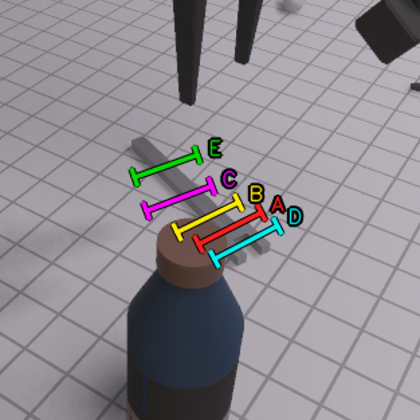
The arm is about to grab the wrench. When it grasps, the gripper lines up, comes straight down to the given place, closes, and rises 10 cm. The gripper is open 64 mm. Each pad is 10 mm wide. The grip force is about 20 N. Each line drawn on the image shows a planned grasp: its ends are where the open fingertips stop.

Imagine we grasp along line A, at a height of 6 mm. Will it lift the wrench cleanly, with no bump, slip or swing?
Yes
